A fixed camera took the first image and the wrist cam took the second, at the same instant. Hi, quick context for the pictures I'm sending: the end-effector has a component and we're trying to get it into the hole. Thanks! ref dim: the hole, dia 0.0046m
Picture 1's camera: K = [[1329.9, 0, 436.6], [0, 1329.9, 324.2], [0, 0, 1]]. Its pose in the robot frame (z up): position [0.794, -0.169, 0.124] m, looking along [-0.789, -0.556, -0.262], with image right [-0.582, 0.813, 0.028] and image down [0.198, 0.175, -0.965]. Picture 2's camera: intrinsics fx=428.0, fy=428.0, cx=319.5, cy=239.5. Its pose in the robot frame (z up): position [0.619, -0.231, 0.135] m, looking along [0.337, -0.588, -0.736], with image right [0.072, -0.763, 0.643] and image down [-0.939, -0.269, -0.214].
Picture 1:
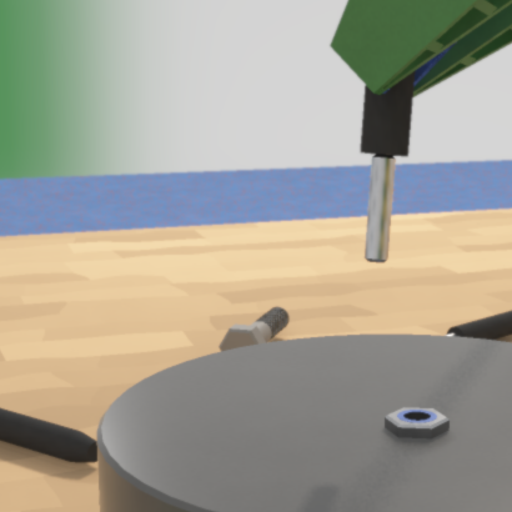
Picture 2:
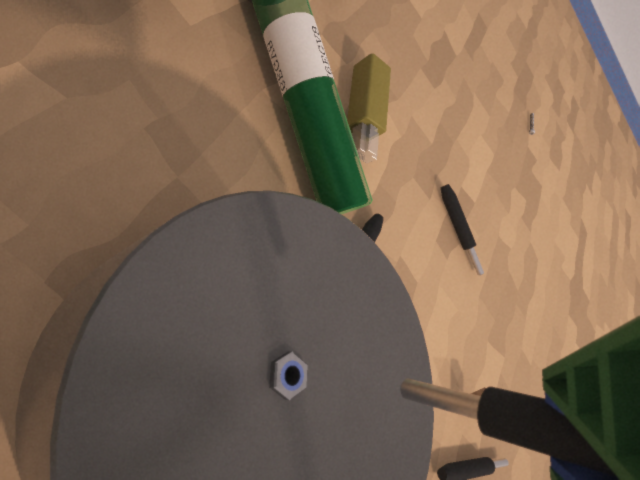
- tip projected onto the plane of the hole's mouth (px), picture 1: (373,402)
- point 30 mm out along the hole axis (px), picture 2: (390,378)
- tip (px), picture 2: (404,387)
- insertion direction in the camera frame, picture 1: [-0.03, 0.96, 0.26]
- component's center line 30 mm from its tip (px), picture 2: (565,431)
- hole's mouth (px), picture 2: (292,375)

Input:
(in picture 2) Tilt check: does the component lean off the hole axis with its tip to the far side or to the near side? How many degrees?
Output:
near side, 3°

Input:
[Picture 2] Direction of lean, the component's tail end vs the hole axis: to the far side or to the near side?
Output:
far side
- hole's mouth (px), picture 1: (417,416)
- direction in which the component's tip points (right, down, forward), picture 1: [-0.08, 0.99, 0.10]
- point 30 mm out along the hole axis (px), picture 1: (421,241)
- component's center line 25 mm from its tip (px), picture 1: (387,112)

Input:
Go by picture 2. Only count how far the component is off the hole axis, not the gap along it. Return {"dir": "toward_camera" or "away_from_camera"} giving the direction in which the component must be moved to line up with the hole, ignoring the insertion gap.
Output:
{"dir": "toward_camera"}

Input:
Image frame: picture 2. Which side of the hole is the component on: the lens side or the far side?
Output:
the far side
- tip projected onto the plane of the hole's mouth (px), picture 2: (325,383)
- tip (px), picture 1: (375,262)
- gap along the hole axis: 24.8 mm

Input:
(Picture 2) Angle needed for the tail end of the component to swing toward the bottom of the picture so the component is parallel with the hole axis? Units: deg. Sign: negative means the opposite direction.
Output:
-10

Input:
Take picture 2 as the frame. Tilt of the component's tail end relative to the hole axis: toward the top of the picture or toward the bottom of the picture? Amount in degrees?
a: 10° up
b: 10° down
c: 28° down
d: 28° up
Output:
b
